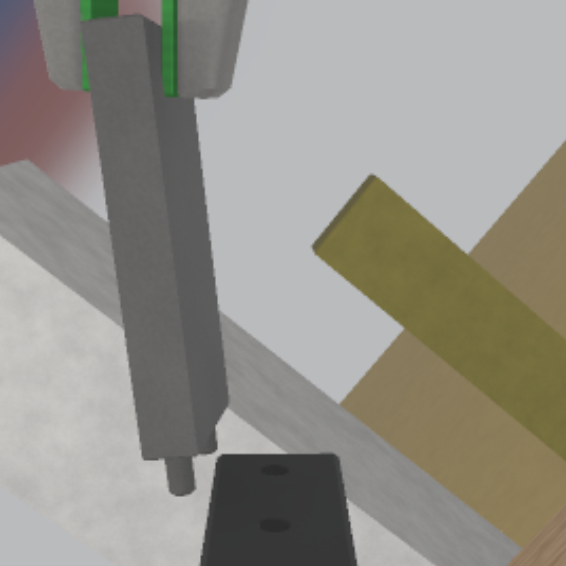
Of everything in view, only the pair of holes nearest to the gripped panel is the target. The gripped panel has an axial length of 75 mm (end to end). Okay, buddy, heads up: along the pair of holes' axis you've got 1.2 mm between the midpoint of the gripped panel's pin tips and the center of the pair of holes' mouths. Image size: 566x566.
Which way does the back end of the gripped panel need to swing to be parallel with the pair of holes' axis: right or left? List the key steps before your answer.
Tip at x=195, y=471
50 mm back along its center line: x=159, y=190
If it were straight, that would be at x=185, y=190
The difference has a component of 27.5 px left
At about 6.0 px/mm, that's 27.5 / 6.0 = 4.6 mm
Its back end leans asin(4.6 / 50) = 5° that way, so its tip points right
=> Right
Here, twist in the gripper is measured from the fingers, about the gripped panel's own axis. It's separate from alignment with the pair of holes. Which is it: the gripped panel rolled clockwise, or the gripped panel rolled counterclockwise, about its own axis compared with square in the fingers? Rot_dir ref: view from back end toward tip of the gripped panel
Counterclockwise
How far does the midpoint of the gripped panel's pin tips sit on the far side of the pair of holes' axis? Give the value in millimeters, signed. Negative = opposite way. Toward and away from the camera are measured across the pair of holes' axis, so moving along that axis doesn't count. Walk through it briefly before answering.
Tip at x=195, y=471, pair of holes at x=274, y=495
Gap along the axis ≈ 1.2 mm
Pushed straight in, it lands at x=195, y=477
Its miss has a component of 20.4 px farther from the camera
Scale that way ≈ 2.1 px/mm
Offset = 20.4 / 2.1 = 9.7 mm
=> 9.7
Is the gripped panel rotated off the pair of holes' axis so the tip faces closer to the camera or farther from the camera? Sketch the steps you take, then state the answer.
If it were straight, the gripped panel would be seen about 69° from end-on
It's seen about 74° from end-on
Its back end leans 74 - 69 = 5° farther from the camera, so its tip points closer to the camera
=> Closer
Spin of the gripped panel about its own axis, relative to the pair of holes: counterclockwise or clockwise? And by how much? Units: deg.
5° clockwise
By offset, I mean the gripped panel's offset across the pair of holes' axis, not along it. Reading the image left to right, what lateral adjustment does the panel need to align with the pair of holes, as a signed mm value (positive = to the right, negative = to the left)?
+14.0 mm
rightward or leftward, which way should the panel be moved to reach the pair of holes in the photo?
rightward
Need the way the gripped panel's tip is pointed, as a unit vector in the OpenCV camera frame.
[0.10, 0.96, 0.26]
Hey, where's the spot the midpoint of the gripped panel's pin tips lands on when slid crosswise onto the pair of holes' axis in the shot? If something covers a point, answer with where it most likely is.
x=274, y=489
